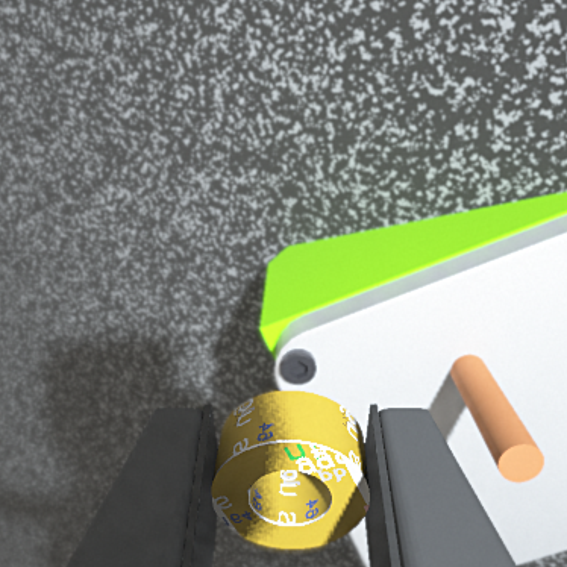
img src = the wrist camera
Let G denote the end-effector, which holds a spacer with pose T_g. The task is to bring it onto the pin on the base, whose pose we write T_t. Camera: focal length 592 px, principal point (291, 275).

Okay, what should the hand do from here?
Swing the spacer's tail end 5° right and 10° toward the camera, pivoting on its leading end. Move the spacer 29.1 mm right and 17.2 mm away from the camera. Then slide it straight on.
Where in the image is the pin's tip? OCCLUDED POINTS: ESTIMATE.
(521, 463)
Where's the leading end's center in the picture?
(292, 443)
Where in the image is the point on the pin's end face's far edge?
(525, 481)
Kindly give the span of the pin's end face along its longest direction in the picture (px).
47 px
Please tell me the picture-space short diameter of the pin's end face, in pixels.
37 px
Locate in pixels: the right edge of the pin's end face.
(544, 458)
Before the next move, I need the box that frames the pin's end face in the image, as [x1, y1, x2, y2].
[498, 444, 544, 482]
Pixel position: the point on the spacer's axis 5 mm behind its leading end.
(291, 473)
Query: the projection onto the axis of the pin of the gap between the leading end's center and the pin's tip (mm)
5.7 mm
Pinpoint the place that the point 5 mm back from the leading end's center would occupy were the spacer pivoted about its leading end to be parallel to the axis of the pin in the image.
(291, 467)
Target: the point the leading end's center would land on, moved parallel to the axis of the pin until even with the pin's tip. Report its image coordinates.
(292, 418)
